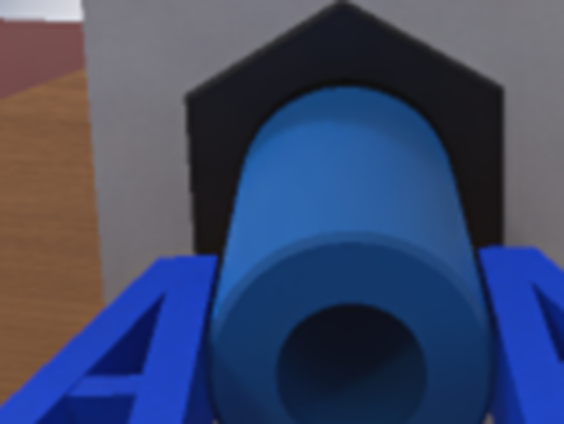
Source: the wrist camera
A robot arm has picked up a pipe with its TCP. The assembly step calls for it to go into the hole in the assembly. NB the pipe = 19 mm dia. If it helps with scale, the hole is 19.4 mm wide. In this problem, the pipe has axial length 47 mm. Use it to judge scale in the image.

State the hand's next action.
It's lined up and straight, so push it straight in.
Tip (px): (347, 193)
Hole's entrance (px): (347, 183)
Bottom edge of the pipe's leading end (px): (348, 294)
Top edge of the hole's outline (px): (346, 77)
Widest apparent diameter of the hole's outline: 213 px
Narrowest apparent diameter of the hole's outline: 206 px
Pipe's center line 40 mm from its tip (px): (350, 338)
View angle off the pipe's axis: 14°
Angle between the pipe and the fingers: 2°
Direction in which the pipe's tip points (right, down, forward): [-0.04, -0.33, 0.94]
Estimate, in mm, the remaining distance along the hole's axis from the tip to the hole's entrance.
Can't tell exactly from nearly end-on: roughly 0 to 14 mm. A side view would settle it.
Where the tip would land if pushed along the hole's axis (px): (346, 184)
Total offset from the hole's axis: 0.1 mm
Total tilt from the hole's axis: 0°
